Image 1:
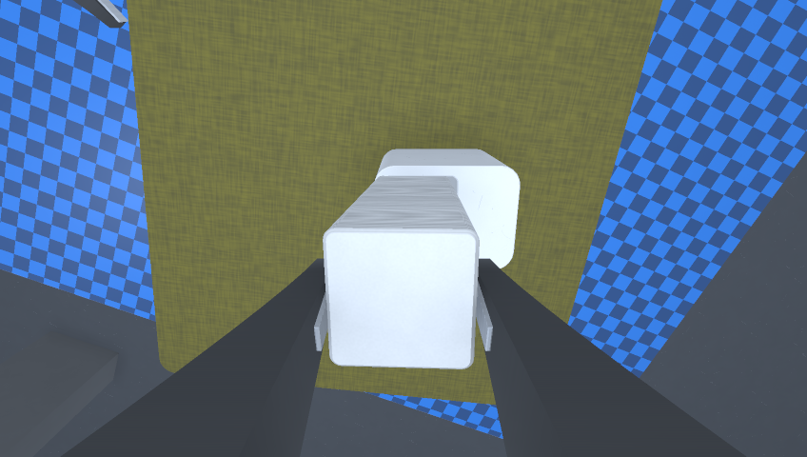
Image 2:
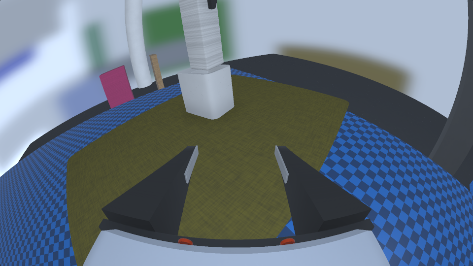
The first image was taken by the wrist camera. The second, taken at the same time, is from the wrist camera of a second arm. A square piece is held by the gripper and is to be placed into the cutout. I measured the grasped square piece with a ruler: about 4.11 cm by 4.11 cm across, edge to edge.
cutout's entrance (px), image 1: (420, 212)
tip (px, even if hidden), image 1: (412, 212)
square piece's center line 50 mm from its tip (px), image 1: (409, 235)
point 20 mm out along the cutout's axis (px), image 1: (421, 222)
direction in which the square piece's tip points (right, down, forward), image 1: [0.05, -0.25, 0.97]
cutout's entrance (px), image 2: (207, 69)
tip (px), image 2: (207, 65)
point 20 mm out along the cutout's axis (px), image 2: (205, 58)
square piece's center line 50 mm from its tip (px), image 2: (202, 36)
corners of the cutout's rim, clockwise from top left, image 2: (189, 72), (206, 66), (224, 66), (207, 73)
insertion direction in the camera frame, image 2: [0.09, 0.81, 0.57]
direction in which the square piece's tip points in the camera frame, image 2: [0.08, 0.76, 0.64]
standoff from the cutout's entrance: 7.7 mm
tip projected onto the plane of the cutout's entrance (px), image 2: (207, 70)
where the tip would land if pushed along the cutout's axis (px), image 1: (412, 208)
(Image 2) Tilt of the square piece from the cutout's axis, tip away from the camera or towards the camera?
away
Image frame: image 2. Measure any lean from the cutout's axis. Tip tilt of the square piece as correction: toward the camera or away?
As correction, the tip should be tilted 5° toward the camera.
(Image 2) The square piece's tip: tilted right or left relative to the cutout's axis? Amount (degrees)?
right, 1 degree
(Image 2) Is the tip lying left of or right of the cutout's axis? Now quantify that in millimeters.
right, 1.5 mm
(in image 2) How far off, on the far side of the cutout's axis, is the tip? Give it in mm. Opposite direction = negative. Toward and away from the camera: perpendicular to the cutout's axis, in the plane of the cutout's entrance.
-4.9
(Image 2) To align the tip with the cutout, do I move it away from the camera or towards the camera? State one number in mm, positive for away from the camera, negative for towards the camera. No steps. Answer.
4.9
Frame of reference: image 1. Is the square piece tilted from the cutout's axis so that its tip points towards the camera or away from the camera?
away
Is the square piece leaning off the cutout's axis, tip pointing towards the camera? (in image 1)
no
